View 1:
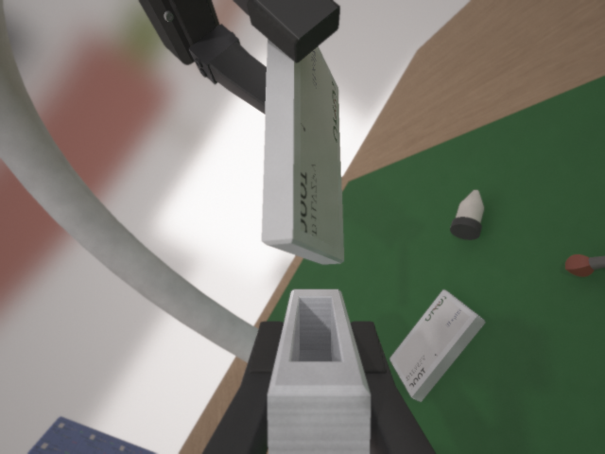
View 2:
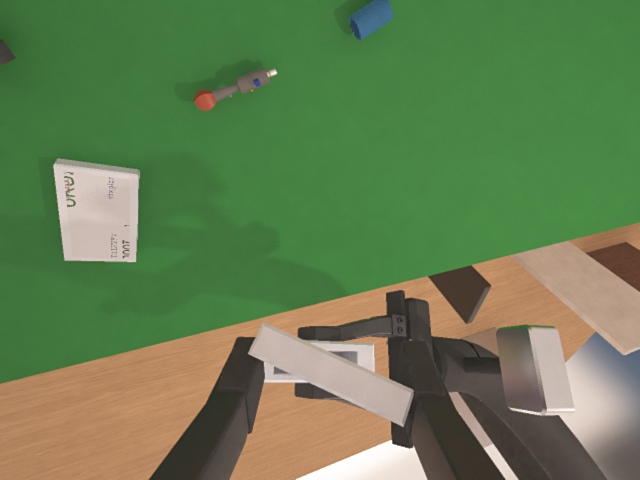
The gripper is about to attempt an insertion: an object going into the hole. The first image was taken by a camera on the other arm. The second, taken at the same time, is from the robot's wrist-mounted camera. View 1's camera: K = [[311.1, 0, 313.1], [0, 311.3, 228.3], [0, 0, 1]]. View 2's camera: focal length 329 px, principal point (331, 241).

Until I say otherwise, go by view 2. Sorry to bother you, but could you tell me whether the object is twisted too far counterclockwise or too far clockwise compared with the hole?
Clockwise
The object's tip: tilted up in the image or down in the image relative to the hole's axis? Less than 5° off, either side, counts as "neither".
neither
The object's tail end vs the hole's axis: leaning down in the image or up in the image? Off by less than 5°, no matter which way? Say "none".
none
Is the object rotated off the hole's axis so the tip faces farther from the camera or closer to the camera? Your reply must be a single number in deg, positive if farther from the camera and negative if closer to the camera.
20
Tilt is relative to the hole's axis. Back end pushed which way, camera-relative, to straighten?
Away from the camera.
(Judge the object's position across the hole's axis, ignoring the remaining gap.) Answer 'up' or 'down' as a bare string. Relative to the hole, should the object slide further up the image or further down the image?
up
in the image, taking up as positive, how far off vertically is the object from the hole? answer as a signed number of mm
-2.1 mm
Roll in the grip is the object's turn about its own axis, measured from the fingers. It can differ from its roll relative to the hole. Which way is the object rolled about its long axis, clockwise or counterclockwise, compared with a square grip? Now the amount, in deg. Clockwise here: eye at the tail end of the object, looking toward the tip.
clockwise, 22°
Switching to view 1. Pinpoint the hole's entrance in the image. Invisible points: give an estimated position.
(315, 320)
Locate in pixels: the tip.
(310, 255)
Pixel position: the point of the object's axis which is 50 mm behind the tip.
(309, 138)
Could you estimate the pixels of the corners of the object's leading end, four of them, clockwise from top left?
(265, 245), (290, 243), (341, 263), (323, 264)
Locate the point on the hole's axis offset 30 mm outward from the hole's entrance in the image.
(315, 244)
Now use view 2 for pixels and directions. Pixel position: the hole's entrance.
(317, 362)
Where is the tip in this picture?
(328, 366)
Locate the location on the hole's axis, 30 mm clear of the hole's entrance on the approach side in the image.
(334, 362)
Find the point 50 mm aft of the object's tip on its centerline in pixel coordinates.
(329, 368)
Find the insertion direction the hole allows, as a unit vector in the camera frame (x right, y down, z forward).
[-0.36, 0.31, 0.88]
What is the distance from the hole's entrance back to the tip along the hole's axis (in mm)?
25.3 mm
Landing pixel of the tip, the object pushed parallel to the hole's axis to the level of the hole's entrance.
(315, 365)
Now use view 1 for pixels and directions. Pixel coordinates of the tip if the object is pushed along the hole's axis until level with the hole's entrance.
(310, 319)
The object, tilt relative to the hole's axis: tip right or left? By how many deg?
0°
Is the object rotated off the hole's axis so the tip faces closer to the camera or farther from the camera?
closer
